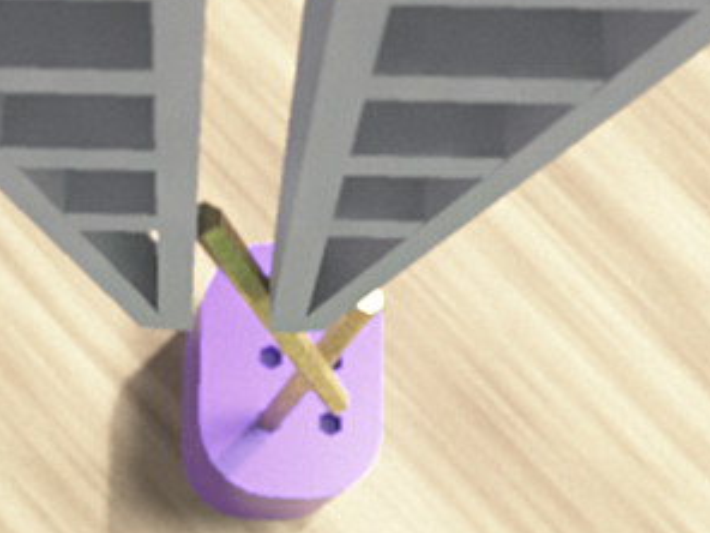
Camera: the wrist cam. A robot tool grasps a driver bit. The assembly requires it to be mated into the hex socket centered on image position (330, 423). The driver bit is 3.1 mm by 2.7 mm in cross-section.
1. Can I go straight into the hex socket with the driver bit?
Not yet. Swing the driver bit's back end 20° to the right, pivoting on its tip. Move the driver bit 0.005 m to the right and 0.004 m toward the top of the picture. Then push it straight in.

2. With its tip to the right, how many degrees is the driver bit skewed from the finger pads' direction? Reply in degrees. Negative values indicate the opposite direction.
14
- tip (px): (337, 403)
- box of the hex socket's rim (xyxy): [319, 411, 341, 435]
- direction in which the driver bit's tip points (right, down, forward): [0.28, 0.27, 0.92]
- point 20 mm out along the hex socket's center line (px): (361, 392)
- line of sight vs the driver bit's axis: 15°
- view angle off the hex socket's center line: 15°
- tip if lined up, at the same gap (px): (381, 373)
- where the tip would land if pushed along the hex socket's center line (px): (292, 449)
